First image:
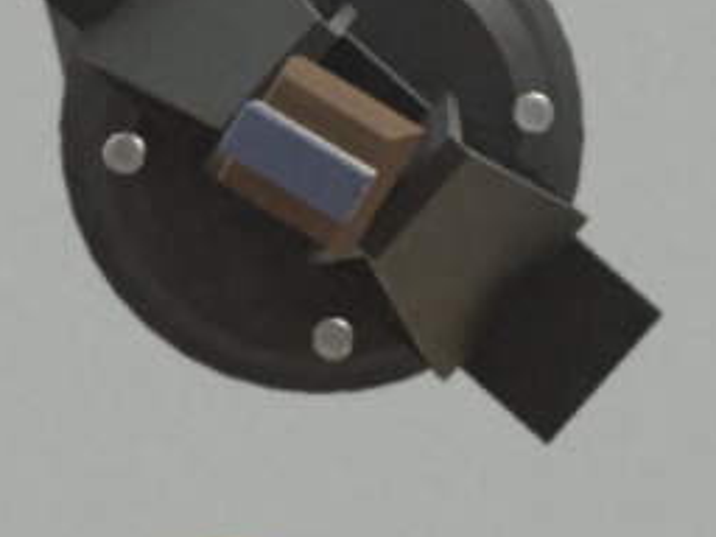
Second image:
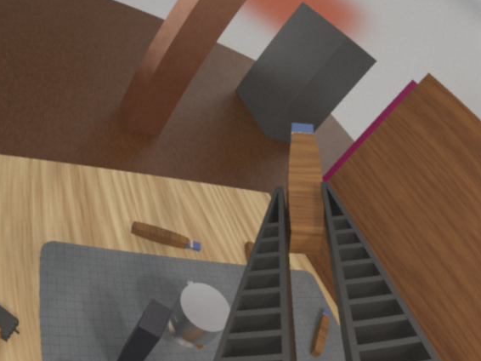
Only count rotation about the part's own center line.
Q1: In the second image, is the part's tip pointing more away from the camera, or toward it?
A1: away

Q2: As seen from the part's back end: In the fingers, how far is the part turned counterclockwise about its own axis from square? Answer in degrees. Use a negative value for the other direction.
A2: -11

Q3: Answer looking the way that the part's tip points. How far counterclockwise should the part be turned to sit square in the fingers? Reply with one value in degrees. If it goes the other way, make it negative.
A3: 11
